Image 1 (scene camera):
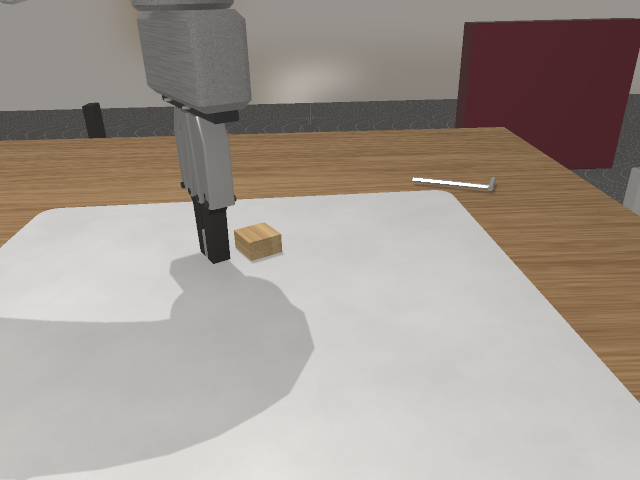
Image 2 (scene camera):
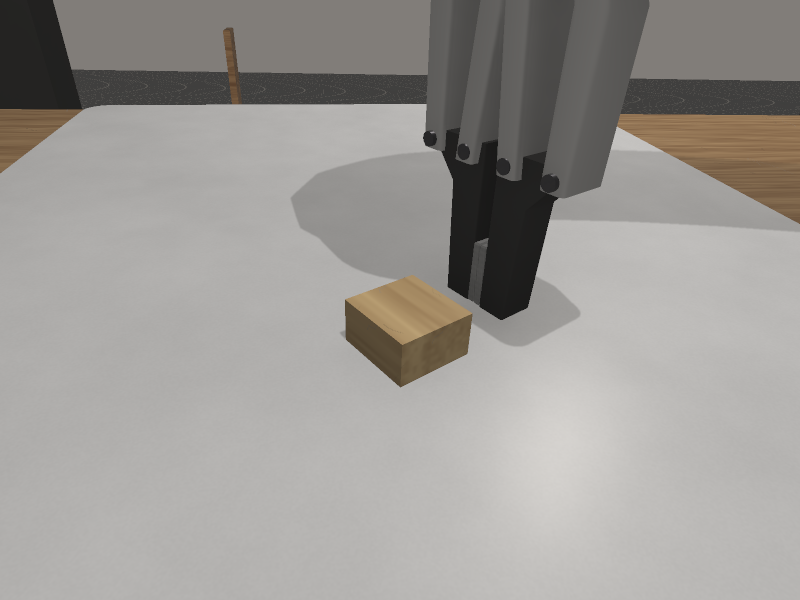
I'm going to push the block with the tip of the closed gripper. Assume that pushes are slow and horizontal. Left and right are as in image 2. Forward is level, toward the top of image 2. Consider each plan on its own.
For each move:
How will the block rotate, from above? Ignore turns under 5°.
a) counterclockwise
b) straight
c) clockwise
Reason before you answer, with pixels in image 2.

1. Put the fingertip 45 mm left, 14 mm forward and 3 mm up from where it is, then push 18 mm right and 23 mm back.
Center of mass: (406, 326)
Path: (352, 263) to (406, 301)
Looking along the push, its line passes 7 mm left of the center of mass.
Pushing on the left turns it clockwise.
Answer: c

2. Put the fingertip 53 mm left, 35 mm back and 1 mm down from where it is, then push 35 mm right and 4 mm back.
Center of mass: (406, 326)
Path: (309, 364) to (439, 378)
Looking along the push, its line passes 18 mm right of the center of mass.
Pushing on the right turns it counterclockwise.
Answer: a

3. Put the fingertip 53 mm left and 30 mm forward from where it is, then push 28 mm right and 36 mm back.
Center of mass: (406, 326)
Path: (335, 250) to (413, 305)
Looking along the push, its line passes 11 mm left of the center of mass.
Pushing on the left turns it clockwise.
Answer: c
